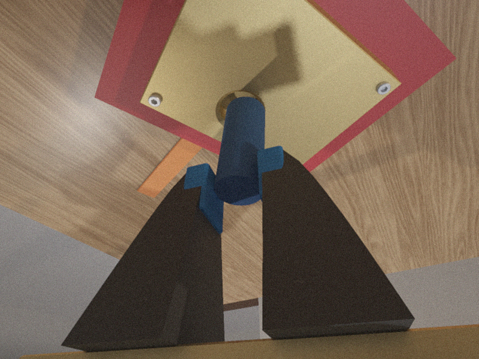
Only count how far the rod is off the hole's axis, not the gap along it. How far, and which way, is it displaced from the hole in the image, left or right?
2.5 mm right

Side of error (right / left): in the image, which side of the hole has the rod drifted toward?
Right

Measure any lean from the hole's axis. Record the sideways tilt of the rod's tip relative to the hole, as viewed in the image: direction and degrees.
Right, 4°

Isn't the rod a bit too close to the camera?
Yes
